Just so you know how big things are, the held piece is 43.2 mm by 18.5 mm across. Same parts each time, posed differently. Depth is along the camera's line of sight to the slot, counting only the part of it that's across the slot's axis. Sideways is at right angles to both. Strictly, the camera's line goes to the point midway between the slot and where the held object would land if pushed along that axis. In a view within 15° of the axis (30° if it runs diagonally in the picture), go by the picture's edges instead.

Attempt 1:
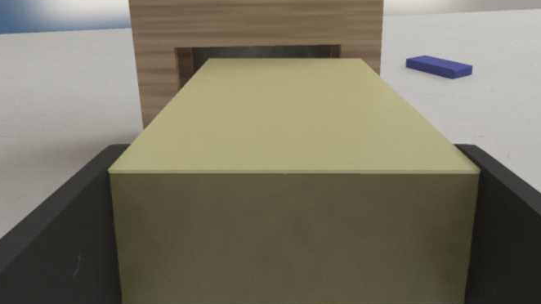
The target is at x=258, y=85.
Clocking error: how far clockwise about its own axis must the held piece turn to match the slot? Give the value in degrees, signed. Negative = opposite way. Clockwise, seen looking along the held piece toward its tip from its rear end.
-1.1
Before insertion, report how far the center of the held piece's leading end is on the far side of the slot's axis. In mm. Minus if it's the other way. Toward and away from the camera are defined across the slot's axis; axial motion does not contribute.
-1
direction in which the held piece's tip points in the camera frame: [0.00, -0.23, 0.97]
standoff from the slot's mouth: 5 mm

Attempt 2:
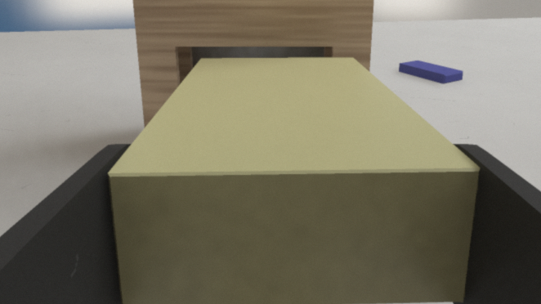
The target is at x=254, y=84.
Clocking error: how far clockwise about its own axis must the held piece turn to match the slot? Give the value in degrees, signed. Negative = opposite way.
0.0
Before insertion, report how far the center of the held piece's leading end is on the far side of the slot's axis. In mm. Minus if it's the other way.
-3
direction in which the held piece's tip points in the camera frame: [-0.03, -0.24, 0.97]
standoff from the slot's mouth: 12 mm

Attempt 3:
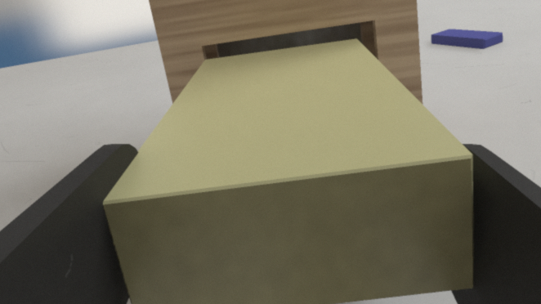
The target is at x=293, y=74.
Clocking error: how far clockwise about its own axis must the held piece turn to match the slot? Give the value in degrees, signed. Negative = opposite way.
-0.5
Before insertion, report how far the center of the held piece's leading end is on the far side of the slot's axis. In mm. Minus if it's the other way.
1
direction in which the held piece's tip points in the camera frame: [0.00, -0.28, 0.96]
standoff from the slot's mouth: 0 mm

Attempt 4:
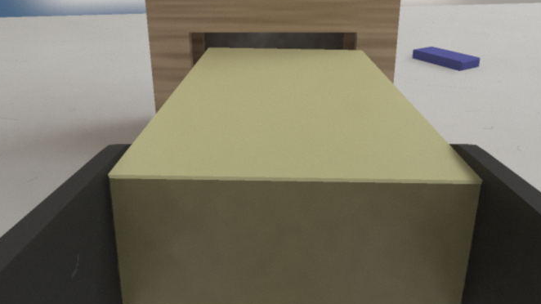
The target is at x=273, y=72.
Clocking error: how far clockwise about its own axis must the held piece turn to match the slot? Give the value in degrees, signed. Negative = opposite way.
-1.0
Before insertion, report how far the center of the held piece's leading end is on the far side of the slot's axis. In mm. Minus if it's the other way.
1
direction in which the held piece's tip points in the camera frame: [0.00, -0.28, 0.96]
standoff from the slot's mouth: 5 mm

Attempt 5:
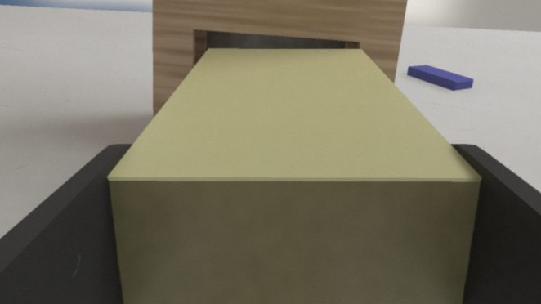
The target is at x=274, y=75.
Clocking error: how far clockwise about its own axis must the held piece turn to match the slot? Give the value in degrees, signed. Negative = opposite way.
4.2
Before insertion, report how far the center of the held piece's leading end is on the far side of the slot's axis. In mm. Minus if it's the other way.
0
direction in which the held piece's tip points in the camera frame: [0.00, -0.28, 0.96]
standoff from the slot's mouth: 5 mm

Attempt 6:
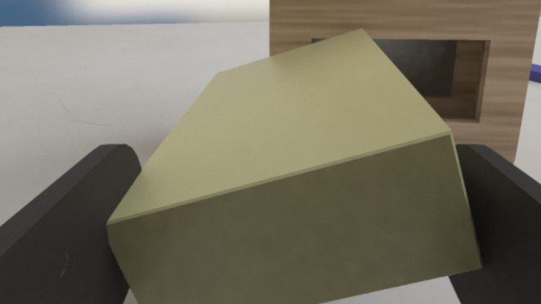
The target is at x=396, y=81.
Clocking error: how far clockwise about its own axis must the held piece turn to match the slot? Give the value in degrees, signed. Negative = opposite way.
18.1
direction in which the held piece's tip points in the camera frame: [0.06, -0.28, 0.96]
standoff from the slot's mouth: 0 mm

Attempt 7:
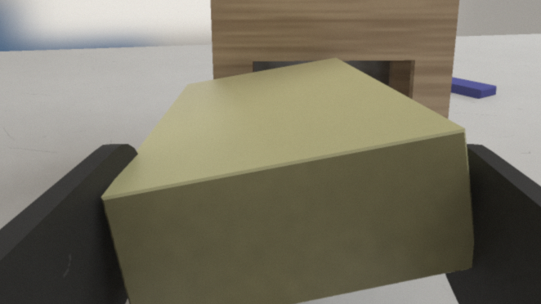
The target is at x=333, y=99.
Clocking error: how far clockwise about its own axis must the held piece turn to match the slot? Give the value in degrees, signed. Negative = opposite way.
9.4
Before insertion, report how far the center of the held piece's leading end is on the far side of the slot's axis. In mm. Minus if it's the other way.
-8
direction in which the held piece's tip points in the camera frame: [-0.07, -0.18, 0.98]
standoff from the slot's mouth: 5 mm

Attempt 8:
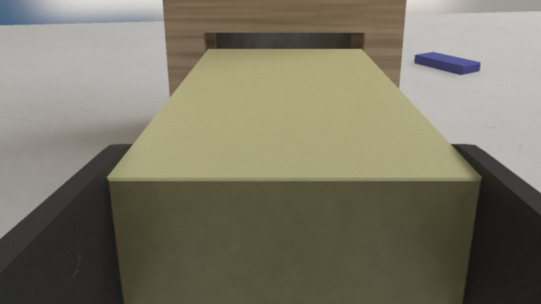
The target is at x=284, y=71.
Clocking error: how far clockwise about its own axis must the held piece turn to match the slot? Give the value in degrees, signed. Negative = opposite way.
0.0
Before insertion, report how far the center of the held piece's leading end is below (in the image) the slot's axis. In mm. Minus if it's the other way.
0
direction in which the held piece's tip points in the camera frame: [0.00, -0.28, 0.96]
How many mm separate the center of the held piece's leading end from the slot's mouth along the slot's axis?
Hard to tell when looking along the axis: about 8 to 22 mm. A look from the side would help.
